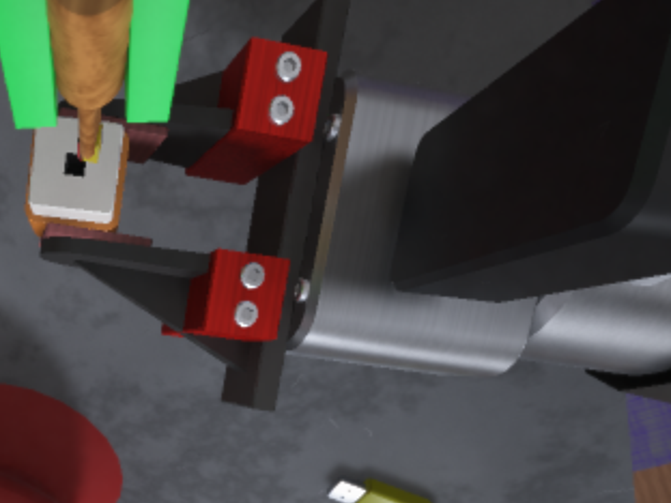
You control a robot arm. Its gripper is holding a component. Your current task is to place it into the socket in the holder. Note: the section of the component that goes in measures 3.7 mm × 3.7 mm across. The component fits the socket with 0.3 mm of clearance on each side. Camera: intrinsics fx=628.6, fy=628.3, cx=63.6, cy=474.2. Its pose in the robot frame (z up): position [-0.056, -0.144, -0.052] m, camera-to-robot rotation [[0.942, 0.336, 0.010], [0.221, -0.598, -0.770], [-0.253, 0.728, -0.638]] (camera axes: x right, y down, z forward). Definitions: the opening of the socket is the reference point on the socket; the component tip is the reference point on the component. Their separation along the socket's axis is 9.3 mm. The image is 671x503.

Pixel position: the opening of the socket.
[75, 164]
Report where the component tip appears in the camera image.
[89, 151]
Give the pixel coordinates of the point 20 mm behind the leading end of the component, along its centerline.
[89, 108]
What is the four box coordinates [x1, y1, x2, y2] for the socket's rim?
[63, 152, 87, 177]
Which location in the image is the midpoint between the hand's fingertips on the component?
[90, 84]
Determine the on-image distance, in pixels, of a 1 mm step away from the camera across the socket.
5.3
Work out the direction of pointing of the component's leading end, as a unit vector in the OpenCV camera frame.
[0.04, -0.17, 0.98]
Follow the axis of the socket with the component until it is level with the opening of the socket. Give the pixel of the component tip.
[90, 166]
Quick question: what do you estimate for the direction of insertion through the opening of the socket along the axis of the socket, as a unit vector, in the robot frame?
[0.00, -0.64, -0.76]
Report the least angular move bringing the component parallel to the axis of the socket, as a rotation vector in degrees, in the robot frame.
[0, 0, 0]
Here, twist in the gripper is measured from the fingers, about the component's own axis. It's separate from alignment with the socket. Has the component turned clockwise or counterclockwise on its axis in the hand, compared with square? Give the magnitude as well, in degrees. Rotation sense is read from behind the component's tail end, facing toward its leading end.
Hard to tell from this view: probably between 23.0° clockwise and 5.0° counterclockwise. A closer look or another angle would help.
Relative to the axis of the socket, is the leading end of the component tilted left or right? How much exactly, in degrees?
0.6° left
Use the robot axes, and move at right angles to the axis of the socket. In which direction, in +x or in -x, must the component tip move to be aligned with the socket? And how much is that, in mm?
3.0 mm -x
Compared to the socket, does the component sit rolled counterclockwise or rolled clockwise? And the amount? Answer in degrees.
Hard to tell from this view: somewhere between 13.0° clockwise and 14.0° counterclockwise. A closer look or another angle would help.
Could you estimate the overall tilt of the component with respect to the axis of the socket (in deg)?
0.6
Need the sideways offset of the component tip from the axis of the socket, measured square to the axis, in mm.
3.1
